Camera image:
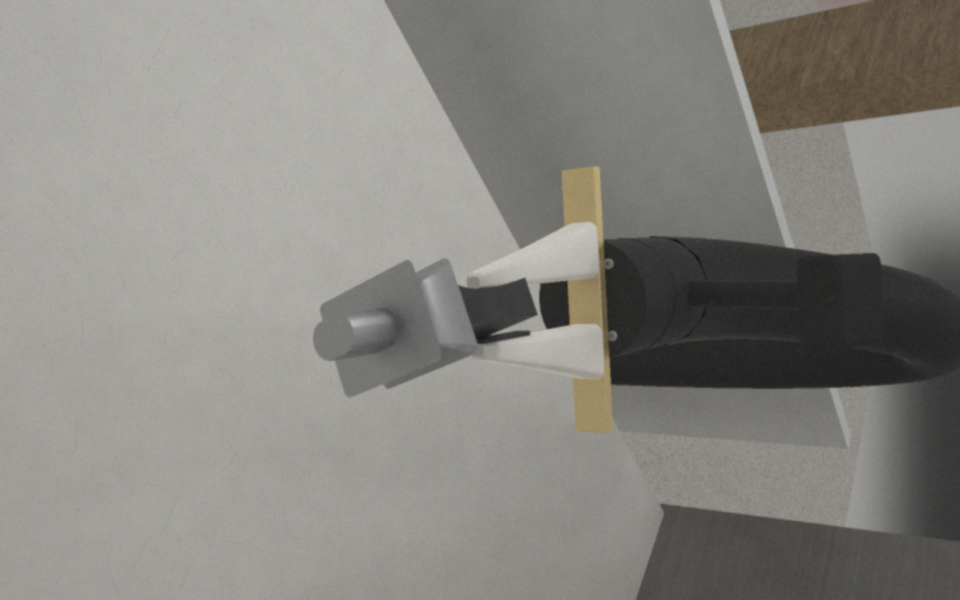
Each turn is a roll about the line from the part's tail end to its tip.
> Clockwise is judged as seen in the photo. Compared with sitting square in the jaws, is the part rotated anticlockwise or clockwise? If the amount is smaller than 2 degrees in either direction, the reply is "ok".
Anticlockwise

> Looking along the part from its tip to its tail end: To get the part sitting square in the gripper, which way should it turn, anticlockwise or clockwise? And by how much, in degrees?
19 degrees clockwise

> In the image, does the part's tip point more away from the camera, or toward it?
Toward

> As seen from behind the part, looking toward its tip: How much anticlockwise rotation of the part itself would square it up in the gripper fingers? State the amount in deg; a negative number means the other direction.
19
